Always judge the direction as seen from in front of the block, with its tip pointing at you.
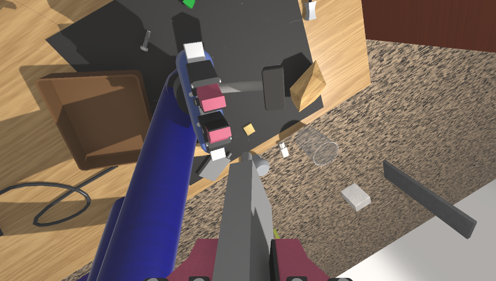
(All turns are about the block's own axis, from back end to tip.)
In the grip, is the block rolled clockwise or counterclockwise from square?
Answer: clockwise
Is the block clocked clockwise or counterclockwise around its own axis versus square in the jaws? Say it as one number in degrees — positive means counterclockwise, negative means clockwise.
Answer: -17
